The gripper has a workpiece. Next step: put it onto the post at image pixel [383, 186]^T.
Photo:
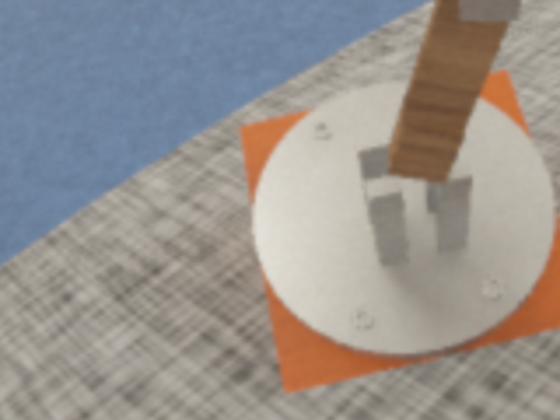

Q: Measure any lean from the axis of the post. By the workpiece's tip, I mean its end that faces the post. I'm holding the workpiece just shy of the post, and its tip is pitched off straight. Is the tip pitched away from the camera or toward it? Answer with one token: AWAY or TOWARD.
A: TOWARD
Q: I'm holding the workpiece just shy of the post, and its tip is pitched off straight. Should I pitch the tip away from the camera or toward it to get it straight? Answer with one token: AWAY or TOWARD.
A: AWAY
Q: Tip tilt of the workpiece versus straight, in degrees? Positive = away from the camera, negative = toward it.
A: -7°
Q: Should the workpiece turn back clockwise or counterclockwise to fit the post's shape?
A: counterclockwise
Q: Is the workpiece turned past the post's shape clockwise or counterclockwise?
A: clockwise
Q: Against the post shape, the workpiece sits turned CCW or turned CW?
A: CW
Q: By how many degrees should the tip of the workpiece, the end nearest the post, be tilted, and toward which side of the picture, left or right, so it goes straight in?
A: 14° to the right
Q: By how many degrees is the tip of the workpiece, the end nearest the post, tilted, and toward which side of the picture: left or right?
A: 14° to the left
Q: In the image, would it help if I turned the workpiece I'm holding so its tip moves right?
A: Yes
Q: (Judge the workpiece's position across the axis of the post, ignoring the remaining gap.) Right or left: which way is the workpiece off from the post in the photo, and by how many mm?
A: Right, 8 mm
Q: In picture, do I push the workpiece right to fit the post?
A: No
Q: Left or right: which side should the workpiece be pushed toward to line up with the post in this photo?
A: left
